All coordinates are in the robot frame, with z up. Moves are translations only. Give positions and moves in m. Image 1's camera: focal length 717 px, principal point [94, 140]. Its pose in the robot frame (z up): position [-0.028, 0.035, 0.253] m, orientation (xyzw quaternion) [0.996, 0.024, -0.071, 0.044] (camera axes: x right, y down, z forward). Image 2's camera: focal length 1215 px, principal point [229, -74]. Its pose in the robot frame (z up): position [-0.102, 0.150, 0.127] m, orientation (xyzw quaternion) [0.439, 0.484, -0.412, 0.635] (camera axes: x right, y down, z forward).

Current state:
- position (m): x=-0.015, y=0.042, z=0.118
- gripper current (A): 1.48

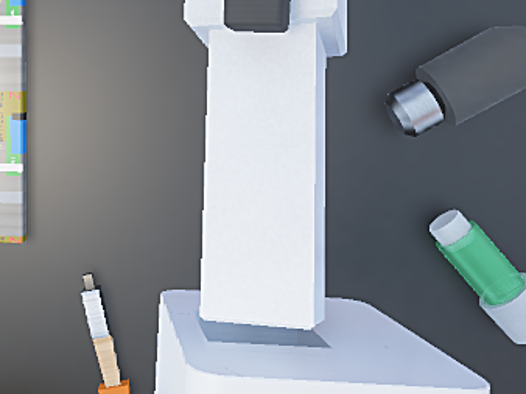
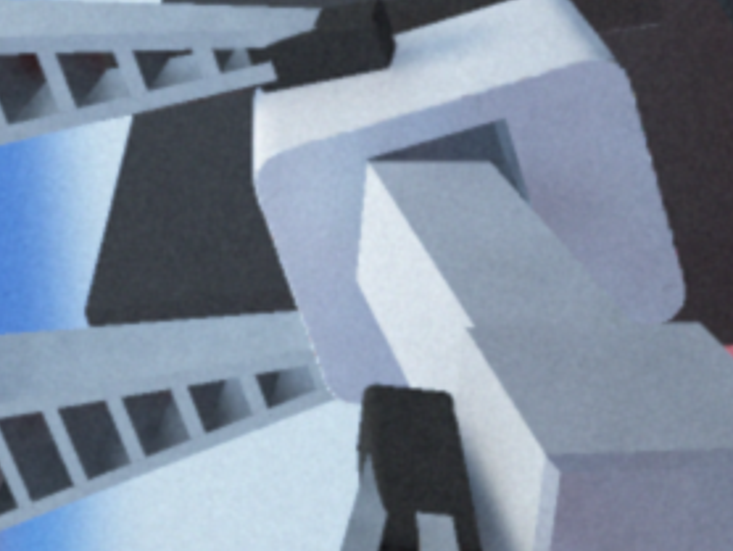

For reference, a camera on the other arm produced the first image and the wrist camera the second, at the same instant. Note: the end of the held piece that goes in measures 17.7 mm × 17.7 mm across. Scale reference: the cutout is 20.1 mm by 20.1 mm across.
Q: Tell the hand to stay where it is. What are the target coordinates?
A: x=-0.015, y=0.042, z=0.118
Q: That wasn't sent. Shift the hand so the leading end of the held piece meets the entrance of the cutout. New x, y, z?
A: x=-0.016, y=0.039, z=0.113
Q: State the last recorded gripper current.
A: 1.48 A
